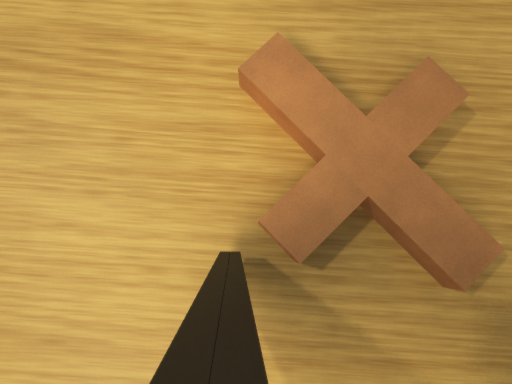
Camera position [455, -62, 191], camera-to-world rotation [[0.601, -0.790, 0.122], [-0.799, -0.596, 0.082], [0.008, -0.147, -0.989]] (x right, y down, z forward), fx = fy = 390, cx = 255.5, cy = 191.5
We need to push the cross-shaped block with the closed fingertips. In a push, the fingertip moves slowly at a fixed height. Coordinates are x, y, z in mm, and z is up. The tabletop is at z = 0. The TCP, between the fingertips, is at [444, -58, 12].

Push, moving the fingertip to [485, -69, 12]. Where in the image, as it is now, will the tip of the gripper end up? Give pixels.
[302, 206]

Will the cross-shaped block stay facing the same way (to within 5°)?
Yes
